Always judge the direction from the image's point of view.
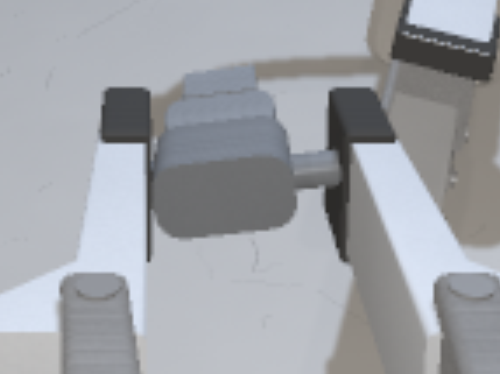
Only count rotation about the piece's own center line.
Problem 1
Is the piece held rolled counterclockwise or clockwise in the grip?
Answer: counterclockwise
